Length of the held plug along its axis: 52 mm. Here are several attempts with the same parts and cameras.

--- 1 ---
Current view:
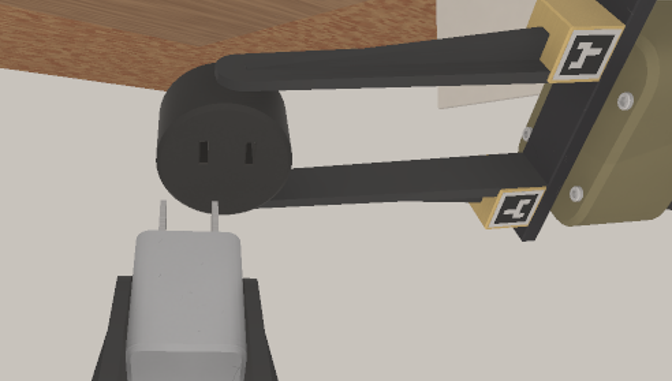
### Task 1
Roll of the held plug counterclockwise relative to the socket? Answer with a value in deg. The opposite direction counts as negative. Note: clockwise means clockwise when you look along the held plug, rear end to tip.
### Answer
0.0

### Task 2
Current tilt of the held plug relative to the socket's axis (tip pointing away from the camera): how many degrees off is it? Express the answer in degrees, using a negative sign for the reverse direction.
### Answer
0.0

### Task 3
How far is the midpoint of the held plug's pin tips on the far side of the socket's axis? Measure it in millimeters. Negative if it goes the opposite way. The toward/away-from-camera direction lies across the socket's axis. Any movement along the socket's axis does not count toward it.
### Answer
0

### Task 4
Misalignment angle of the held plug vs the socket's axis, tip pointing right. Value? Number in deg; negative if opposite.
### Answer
0.0

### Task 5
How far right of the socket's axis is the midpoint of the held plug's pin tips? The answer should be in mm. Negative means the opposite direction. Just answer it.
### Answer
-10

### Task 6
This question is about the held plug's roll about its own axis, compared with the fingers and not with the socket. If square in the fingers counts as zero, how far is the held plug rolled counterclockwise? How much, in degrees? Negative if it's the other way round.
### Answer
0.0

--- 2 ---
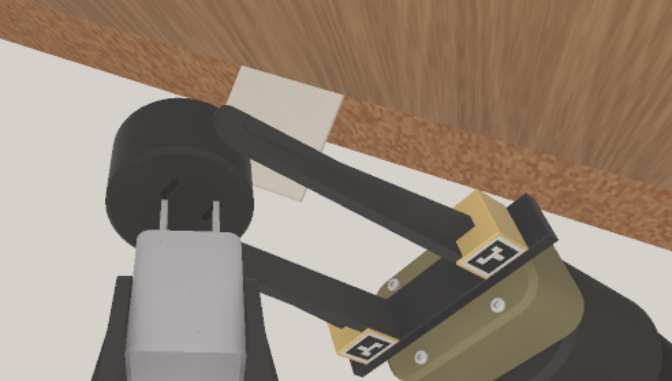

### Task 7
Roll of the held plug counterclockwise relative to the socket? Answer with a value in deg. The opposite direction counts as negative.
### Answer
33.3

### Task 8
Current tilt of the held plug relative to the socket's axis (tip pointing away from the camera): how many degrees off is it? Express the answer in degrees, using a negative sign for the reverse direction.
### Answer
-0.3

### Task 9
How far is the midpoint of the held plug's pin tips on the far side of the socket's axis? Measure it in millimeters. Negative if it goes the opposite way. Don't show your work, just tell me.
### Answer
0

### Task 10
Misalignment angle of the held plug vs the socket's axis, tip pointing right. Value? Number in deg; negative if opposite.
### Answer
0.4

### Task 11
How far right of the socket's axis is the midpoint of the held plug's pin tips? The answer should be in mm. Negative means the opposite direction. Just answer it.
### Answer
0

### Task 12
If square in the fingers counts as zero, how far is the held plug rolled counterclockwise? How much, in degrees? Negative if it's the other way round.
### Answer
0.0

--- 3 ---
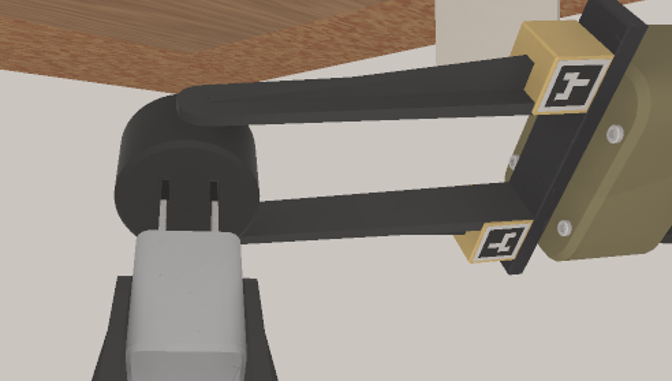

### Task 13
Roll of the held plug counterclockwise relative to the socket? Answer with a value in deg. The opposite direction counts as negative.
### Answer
0.0

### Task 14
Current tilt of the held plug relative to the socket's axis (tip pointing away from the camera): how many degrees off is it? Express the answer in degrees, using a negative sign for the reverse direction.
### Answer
0.0

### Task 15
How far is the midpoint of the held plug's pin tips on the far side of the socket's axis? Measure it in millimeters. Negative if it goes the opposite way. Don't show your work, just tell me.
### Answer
0

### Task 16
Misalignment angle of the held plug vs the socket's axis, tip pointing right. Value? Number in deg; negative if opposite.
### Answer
0.0

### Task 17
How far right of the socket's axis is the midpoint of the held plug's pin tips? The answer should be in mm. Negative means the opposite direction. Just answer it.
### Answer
0

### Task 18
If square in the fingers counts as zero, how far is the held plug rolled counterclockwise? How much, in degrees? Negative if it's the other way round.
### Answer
0.0

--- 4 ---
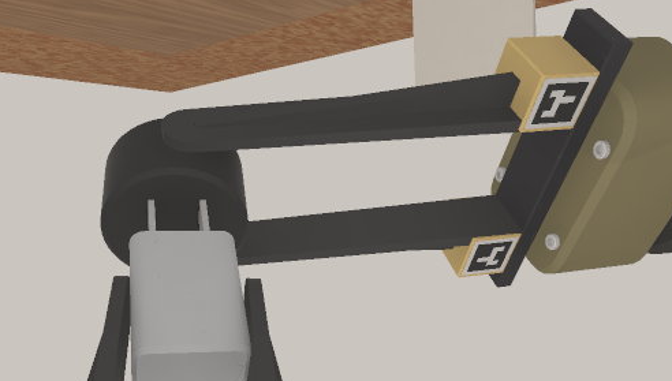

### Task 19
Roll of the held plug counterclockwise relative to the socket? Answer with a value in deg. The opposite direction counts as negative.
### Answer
-1.7

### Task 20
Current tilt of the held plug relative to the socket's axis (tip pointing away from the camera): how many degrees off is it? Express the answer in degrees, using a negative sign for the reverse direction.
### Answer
-0.4

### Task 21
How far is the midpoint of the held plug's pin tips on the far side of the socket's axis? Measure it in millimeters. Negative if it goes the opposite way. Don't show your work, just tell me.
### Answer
-4

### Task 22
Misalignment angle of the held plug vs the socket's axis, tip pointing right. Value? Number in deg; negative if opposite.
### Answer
-2.6

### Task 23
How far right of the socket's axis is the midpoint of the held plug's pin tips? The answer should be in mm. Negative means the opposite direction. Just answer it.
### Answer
0

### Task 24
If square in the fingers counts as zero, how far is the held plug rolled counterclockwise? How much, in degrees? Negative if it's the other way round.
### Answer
-1.7

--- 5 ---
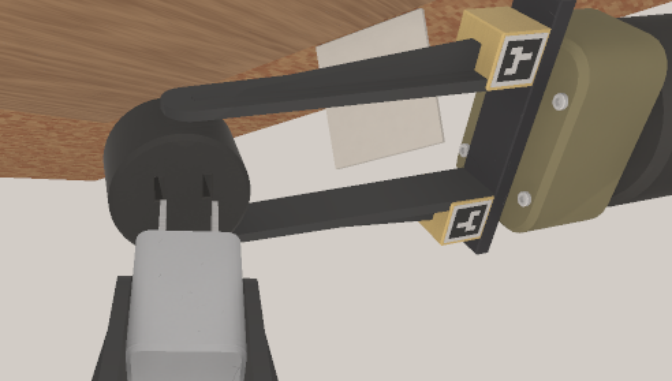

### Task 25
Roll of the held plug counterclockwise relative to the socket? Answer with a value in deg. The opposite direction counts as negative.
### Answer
0.0

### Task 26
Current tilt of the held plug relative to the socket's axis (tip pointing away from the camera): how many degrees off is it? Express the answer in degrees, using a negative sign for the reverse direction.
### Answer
-4.4

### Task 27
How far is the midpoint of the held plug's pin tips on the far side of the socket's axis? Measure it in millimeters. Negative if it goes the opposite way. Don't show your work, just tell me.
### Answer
0

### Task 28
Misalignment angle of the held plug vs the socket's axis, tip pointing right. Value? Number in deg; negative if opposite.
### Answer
10.4

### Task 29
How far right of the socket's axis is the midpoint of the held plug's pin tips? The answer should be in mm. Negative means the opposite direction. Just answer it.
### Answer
0

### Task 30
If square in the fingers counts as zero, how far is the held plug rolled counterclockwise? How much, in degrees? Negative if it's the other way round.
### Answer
0.0

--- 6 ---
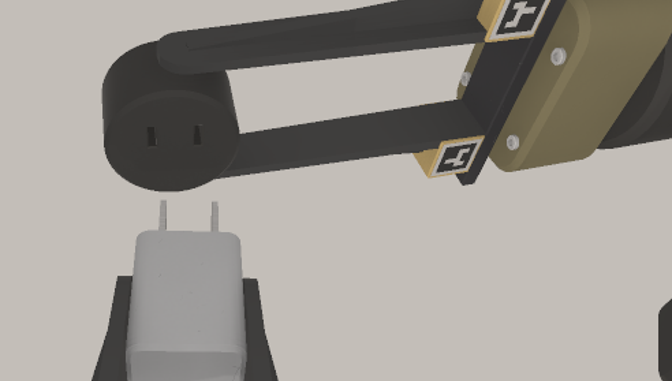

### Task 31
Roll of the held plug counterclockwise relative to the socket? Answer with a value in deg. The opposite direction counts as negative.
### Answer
0.0

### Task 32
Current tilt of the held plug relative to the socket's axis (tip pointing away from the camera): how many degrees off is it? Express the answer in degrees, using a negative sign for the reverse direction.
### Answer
8.7

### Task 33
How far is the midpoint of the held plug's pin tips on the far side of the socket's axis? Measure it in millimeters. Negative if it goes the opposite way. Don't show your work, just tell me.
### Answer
-2

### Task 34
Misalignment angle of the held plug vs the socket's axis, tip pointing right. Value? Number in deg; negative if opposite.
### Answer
5.6

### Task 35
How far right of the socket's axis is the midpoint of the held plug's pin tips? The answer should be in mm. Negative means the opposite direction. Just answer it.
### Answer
1

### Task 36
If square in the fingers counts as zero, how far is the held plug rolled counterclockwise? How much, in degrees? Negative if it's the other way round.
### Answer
0.0

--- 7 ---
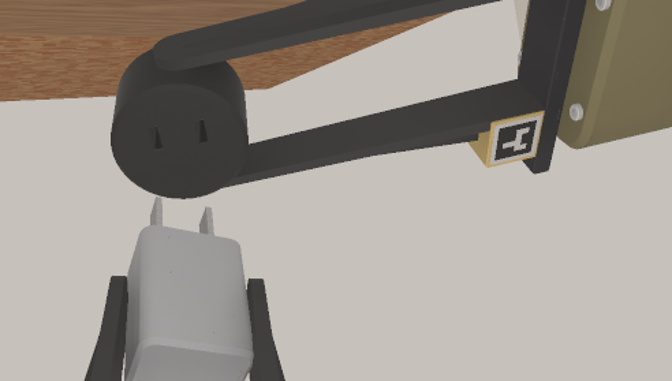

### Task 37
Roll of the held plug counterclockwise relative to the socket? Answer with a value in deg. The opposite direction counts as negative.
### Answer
-26.6

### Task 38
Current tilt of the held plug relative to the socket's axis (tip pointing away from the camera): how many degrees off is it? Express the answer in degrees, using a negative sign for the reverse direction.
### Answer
0.9

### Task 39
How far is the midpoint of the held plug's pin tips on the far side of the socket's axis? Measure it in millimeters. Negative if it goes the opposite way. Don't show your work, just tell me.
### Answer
4

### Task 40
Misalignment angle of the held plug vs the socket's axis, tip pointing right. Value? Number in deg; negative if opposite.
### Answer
-2.9

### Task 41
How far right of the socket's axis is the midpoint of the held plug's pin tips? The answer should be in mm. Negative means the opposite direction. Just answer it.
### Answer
1

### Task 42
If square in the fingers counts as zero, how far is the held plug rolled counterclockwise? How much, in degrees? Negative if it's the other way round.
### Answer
-14.5
